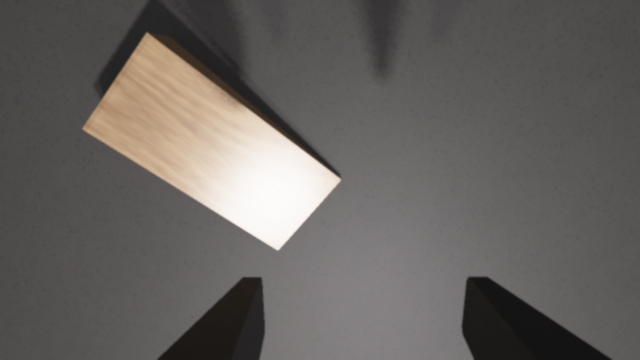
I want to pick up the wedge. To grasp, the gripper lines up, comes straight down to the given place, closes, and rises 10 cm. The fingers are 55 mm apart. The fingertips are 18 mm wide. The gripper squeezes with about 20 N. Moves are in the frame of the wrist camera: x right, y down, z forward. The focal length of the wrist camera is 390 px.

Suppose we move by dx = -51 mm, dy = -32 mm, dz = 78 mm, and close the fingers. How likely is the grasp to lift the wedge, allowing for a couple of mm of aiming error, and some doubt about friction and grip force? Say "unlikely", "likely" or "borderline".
unlikely

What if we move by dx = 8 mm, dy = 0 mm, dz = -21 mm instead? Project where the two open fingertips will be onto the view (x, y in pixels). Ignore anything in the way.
(287, 334) and (537, 334)

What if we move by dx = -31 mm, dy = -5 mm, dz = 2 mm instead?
(153, 284) and (349, 284)

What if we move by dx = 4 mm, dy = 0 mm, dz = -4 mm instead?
(278, 308) and (486, 308)

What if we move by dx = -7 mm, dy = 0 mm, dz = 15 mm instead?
(247, 288) and (423, 288)

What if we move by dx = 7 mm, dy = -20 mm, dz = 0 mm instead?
(288, 231) and (488, 230)
